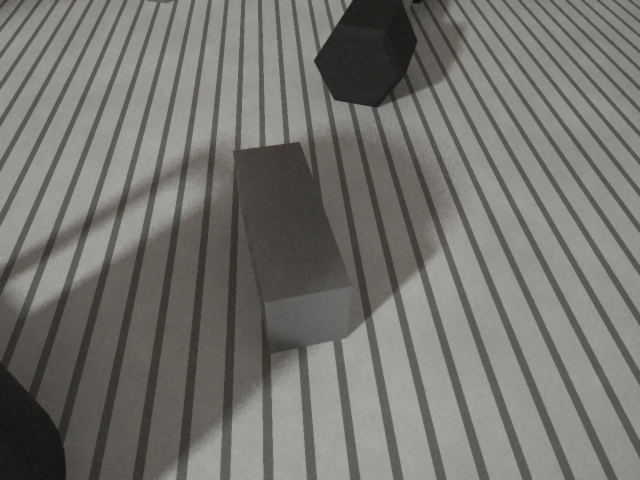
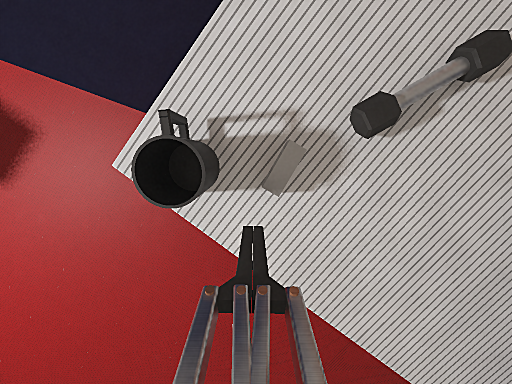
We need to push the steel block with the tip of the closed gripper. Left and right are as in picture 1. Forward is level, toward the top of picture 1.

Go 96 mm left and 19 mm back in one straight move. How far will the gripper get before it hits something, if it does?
All the way
